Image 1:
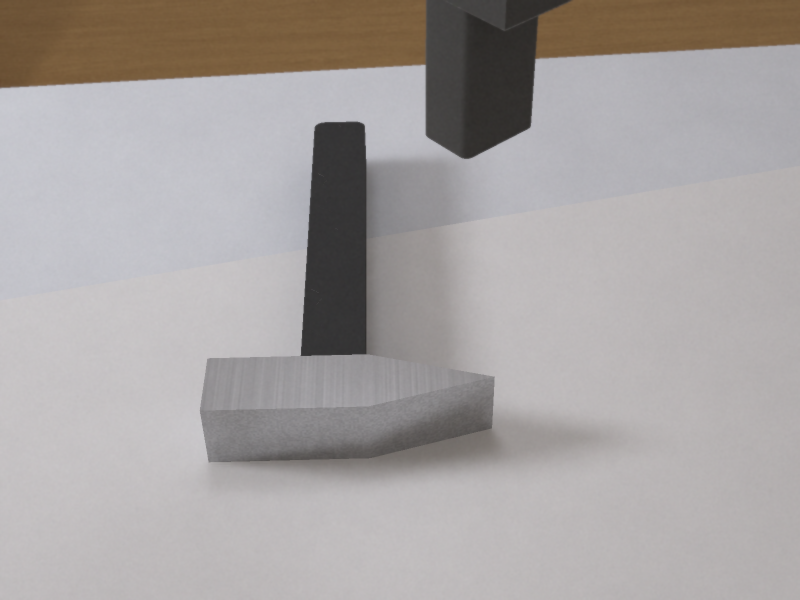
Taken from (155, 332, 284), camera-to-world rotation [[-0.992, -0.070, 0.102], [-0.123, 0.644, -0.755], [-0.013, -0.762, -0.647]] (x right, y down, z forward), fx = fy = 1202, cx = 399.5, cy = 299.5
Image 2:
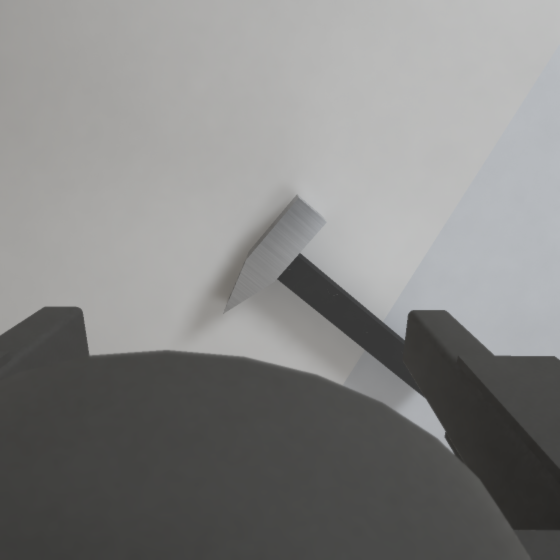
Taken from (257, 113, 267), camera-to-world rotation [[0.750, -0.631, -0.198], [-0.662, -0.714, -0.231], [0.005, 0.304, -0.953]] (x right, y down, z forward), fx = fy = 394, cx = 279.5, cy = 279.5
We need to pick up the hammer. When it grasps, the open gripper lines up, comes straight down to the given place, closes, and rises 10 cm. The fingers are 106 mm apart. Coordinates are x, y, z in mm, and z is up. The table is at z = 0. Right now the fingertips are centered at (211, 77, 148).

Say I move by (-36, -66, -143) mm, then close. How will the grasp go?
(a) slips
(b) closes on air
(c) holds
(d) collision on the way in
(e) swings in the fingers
d

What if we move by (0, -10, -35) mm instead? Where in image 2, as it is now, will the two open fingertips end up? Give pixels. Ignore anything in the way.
(143, 314) and (393, 316)

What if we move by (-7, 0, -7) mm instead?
(82, 339) and (382, 341)

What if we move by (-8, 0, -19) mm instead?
(96, 324) and (373, 327)
